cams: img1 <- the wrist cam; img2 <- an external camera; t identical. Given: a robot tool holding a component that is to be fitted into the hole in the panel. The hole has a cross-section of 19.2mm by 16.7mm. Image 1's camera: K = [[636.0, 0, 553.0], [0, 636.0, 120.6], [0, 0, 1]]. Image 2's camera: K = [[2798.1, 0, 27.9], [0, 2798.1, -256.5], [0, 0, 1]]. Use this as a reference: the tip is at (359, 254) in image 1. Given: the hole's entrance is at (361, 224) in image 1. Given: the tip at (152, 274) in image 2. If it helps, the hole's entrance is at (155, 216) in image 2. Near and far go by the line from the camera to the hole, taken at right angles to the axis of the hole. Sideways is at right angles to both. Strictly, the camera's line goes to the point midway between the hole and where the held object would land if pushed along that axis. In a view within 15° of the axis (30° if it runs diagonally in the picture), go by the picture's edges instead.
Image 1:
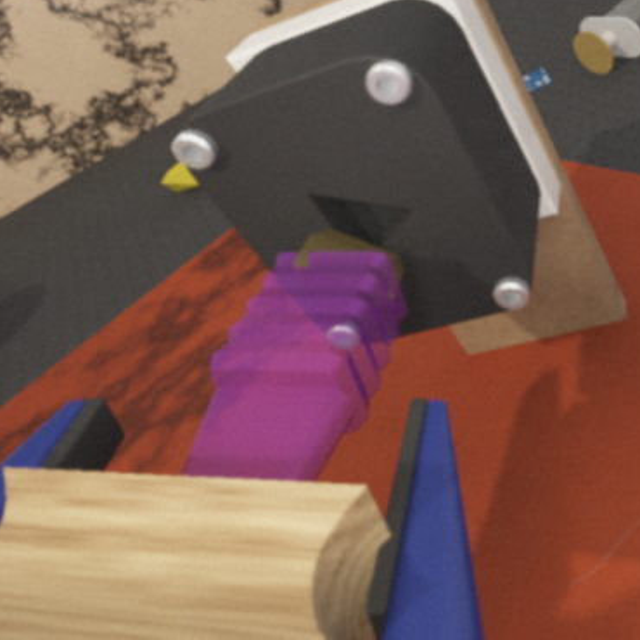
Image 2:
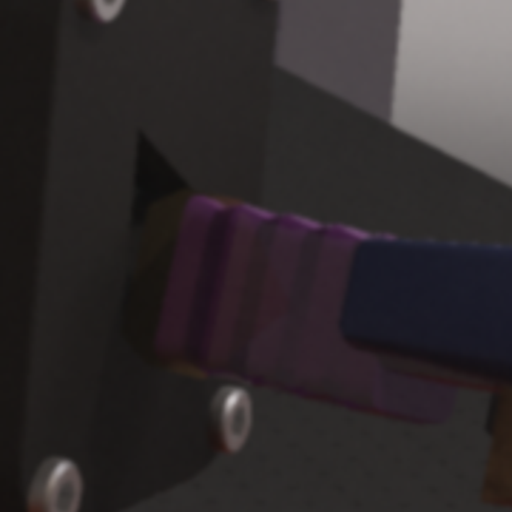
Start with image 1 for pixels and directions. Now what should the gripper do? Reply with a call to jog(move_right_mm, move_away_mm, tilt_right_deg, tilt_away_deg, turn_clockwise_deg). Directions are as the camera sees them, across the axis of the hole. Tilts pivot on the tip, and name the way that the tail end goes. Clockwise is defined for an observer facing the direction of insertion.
jog(-1.9, -5.5, 2, -3, -15)
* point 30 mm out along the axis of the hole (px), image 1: (297, 363)
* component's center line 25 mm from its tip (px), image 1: (300, 371)
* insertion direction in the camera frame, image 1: [0.04, -0.52, 0.85]
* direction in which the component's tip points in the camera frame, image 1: [0.10, -0.54, 0.84]
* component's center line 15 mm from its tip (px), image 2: (284, 304)
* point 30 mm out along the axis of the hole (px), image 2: (432, 271)
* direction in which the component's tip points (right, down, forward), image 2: [-0.83, -0.09, 0.56]
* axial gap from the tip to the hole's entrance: 2 mm
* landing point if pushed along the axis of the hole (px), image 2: (138, 271)
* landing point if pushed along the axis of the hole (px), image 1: (361, 248)
